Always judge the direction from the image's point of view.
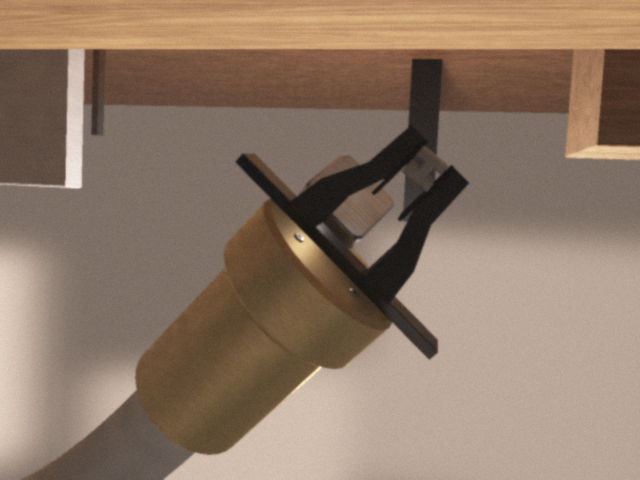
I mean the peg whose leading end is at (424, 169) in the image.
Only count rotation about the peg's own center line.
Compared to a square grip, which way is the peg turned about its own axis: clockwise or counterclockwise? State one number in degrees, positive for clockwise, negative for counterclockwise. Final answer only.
-5
